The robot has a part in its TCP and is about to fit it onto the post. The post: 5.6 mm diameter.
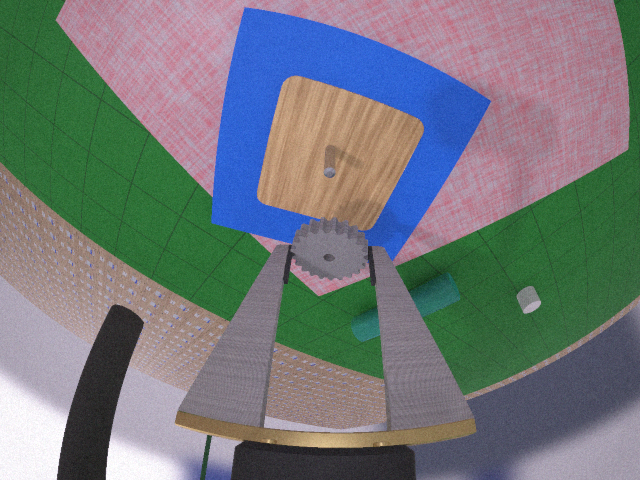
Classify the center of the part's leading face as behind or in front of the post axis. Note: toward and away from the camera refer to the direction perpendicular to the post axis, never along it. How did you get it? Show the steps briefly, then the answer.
Leading end at (330, 244), post at (329, 174)
Gap along the axis ≈ 4.7 mm
Pushed straight on, it lands at (330, 239)
Its miss has a component of 64.9 px away from the viewer
Scale that way ≈ 1.62 px/mm
Offset = 64.9 / 1.62 = 40.1 mm
=> Behind

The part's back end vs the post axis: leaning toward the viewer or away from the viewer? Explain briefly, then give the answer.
Leading end at (330, 244)
10 mm back along its center line: (328, 259)
If it were straight, that would be at (330, 258)
The difference has a component of 1.0 px away from the viewer
At about 1.36 px/mm, that's 1.0 / 1.36 = 0.7 mm
Its back end leans asin(0.7 / 10) = 4° that way, so its leading end points toward the viewer
=> Away

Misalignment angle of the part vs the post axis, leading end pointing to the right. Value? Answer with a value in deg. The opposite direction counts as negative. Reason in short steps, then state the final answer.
Leading end at (330, 244)
10 mm back along its center line: (328, 259)
If it were straight, that would be at (330, 258)
The difference has a component of 1.6 px to the left
At about 1.96 px/mm, that's 1.6 / 1.96 = 0.8 mm
Its back end leans asin(0.8 / 10) = 5° that way, so its leading end points to the right
=> 5
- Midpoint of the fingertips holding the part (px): (330, 247)
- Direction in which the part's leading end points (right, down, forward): [0.12, -0.72, 0.69]
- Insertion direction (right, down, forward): [0.03, -0.66, 0.75]
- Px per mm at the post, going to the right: 2.2
